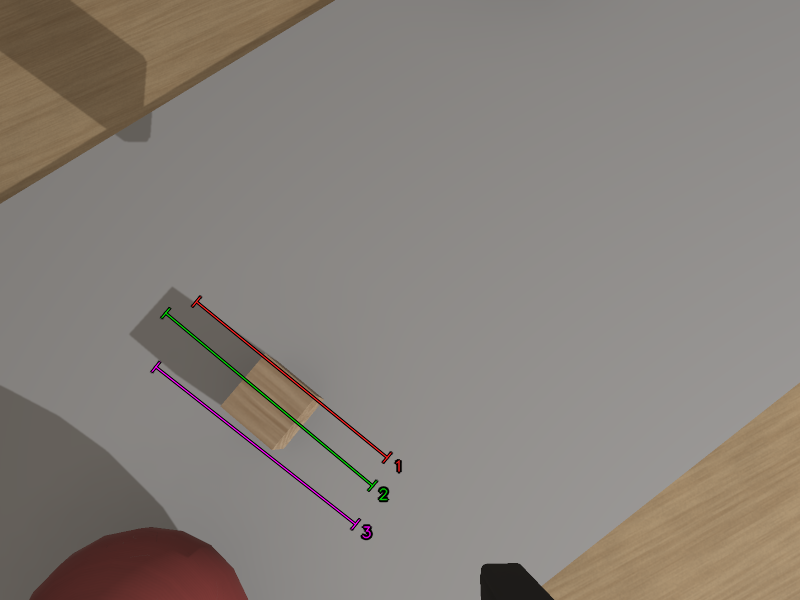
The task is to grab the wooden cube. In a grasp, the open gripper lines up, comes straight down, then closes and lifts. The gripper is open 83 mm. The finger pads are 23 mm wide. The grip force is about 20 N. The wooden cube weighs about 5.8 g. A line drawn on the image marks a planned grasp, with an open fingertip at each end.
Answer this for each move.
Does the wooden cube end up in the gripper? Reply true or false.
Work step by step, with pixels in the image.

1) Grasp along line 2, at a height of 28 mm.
Open fingertips: [165, 313] and [372, 485]
Way in: clear.
Between the pads: nothing. They close 7 mm short of it.
Answer: false
